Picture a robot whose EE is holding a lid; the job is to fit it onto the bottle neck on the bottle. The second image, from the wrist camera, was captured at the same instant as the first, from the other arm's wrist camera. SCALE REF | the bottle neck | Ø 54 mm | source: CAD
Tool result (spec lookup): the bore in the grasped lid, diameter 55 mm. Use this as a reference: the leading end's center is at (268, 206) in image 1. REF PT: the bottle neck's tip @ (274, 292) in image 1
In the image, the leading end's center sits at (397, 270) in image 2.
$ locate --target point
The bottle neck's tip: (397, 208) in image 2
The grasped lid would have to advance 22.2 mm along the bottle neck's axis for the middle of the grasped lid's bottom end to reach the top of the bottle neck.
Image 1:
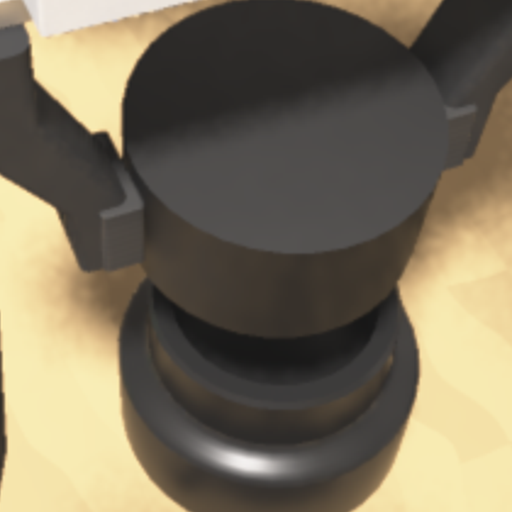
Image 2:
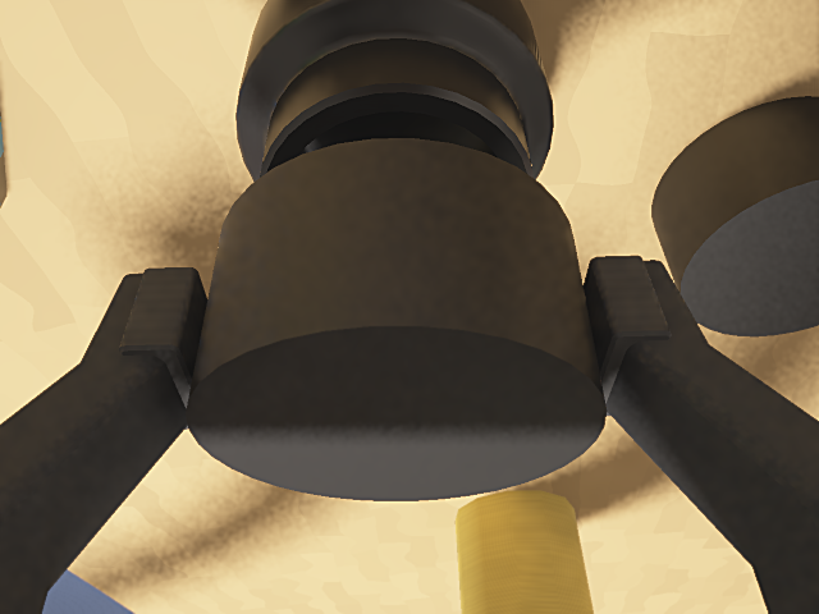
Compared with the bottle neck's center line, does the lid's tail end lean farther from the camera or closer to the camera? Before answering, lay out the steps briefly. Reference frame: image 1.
If it were straight, the lid would be seen about 40° from end-on
It's seen about 34° from end-on
Its tail end leans 40 - 34 = 6° closer to the camera, so its leading end points farther from the camera
Answer: Closer
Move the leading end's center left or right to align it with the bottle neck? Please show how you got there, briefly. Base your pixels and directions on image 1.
Leading end at (268, 206), bottle neck at (274, 292)
Gap along the axis ≈ 22.2 mm
Pushed straight on, it lands at (261, 271)
Its miss has a component of 14.9 px left
Scale that way ≈ 4.71 px/mm
Offset = 14.9 / 4.71 = 3.2 mm
Answer: Right
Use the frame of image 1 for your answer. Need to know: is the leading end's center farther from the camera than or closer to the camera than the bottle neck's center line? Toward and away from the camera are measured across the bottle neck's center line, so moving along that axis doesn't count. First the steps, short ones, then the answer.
Image 1: leading end at (268, 206), bottle neck at (274, 292)
Image 2: leading end at (397, 270), bottle neck at (397, 208)
Let g be the gap along the axis, d the offset away from image 1's camera, and s the offset to the right in image 1
s ≈ -3.2 mm
In image 1 it looks 17.0 mm out along the axis: 0.58 g + 0.82 d + 0.01 s = 17.0
In image 2 it looks 10.5 mm out along the axis: 0.67 g - 0.64 d + 0.37 s = 10.5
Solving: g = 22.2 mm, d = 5.0 mm
Answer: Farther
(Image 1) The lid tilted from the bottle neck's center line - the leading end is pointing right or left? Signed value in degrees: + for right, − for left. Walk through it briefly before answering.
Leading end at (268, 206)
20 mm back along its center line: (278, 146)
If it were straight, that would be at (276, 138)
The difference has a component of 3.4 px right
At about 5.36 px/mm, that's 3.4 / 5.36 = 0.6 mm
Its tail end leans asin(0.6 / 20) = 2° that way, so its leading end points left
Answer: -2
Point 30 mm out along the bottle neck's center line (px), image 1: (285, 203)
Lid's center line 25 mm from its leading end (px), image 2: (397, 404)
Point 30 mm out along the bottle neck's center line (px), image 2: (399, 328)
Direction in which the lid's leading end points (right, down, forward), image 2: [-0.01, -0.83, 0.56]
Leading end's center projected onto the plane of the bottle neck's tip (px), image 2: (395, 184)
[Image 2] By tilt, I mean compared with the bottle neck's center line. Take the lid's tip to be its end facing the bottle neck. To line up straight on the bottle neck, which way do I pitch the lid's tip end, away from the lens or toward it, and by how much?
Away from the lens, 5°
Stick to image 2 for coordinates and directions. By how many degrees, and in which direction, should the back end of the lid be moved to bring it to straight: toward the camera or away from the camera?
5°, toward the camera
